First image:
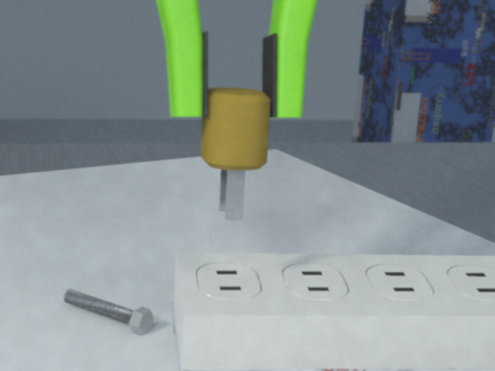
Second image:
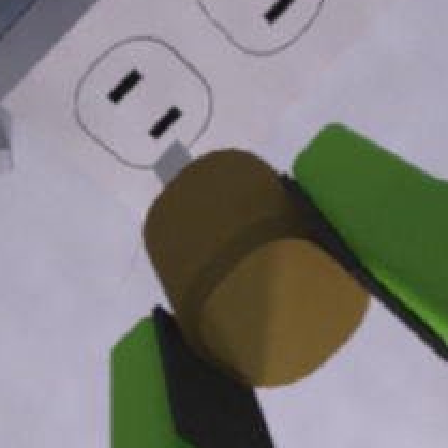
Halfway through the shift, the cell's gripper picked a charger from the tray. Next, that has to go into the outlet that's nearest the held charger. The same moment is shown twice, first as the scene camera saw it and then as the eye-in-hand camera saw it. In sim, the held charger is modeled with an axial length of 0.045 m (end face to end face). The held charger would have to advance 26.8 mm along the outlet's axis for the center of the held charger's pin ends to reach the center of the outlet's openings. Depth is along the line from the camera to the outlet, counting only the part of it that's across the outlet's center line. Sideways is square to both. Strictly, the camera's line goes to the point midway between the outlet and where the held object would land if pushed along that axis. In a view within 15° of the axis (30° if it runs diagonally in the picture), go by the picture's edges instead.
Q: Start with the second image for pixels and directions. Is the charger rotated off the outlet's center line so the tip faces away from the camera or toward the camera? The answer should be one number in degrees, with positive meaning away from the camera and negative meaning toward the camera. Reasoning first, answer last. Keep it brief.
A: Tip at (192, 175)
30 mm back along its center line: (247, 258)
If it were straight, that would be at (268, 276)
The difference has a component of 24.5 px toward the camera
At about 4.85 px/mm, that's 24.5 / 4.85 = 5.1 mm
Its rear end leans asin(5.1 / 30) = 10° that way, so its tip points away from the camera
So: 10

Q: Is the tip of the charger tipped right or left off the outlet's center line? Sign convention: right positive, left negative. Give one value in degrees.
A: 2

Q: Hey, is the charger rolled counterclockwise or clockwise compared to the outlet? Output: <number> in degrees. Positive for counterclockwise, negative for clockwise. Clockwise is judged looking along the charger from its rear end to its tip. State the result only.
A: 4

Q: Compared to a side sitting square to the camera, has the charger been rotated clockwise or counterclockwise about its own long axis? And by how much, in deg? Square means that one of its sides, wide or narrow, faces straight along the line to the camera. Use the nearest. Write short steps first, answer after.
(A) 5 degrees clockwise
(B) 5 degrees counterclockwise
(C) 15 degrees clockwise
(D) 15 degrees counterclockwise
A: Across its tip, its midline runs from (180, 188) to (204, 161)
Square to the camera, that would run from (177, 185) to (207, 164)
So it's rolled about 15° counterclockwise
So: D

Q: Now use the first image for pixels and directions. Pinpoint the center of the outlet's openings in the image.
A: (228, 280)

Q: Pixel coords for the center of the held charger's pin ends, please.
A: (230, 215)

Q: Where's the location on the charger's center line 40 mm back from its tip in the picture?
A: (236, 106)

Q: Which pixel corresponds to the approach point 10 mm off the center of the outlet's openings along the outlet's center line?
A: (230, 256)

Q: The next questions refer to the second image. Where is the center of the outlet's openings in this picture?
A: (145, 105)

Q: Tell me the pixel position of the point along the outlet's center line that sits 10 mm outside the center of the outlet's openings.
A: (163, 127)

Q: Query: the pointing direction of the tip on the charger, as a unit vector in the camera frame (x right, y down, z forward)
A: [-0.10, -0.35, 0.93]

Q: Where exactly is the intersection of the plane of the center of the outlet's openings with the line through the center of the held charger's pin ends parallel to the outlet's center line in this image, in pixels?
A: (142, 109)

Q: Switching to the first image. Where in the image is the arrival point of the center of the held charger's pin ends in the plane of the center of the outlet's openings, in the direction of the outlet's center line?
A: (225, 280)
